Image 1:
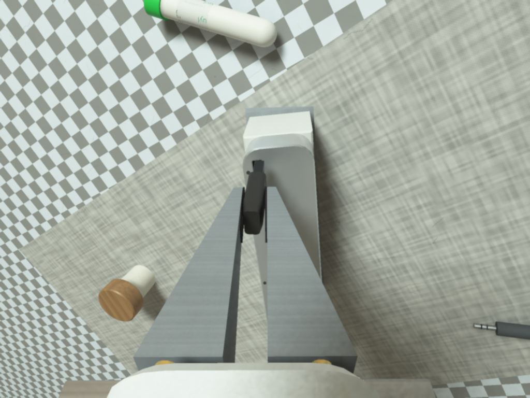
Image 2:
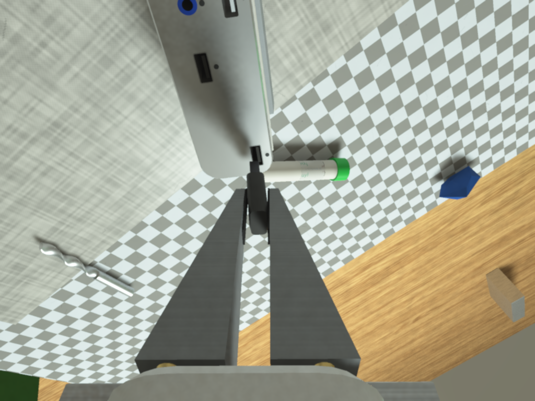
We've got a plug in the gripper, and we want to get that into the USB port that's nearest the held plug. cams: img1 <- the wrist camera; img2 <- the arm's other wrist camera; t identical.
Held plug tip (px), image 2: (254, 171)
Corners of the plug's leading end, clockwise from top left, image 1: (255, 160), (264, 160), (264, 180), (255, 180)
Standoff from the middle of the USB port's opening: 7 mm
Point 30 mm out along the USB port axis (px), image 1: (253, 198)
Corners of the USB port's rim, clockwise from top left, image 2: (249, 146), (259, 145), (263, 164), (253, 166)
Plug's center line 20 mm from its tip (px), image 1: (256, 195)
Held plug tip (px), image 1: (260, 170)
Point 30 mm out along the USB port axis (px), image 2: (259, 199)

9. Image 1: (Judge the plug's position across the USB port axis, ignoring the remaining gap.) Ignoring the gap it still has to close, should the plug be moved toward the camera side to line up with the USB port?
No
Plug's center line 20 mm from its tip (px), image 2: (256, 195)

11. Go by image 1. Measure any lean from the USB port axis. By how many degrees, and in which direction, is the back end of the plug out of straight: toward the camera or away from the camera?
9°, away from the camera

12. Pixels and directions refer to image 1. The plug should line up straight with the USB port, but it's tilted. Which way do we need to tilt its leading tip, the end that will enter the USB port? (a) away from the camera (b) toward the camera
a

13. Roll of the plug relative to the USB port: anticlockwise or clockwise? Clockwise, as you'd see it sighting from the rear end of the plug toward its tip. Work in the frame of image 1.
Clockwise

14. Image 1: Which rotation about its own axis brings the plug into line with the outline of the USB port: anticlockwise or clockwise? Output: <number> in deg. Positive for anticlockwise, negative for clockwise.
6
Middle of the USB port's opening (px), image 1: (258, 171)

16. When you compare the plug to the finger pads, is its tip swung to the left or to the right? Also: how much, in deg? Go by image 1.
Right, 4°
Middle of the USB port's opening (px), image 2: (256, 155)
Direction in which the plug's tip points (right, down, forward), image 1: [0.07, -0.60, 0.79]
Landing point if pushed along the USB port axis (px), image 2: (254, 161)
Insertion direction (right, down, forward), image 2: [-0.06, -0.72, 0.69]
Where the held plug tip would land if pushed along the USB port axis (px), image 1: (261, 164)

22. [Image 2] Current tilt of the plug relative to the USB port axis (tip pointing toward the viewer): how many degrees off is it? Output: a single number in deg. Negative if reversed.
-9

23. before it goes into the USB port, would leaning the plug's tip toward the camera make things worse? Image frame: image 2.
no
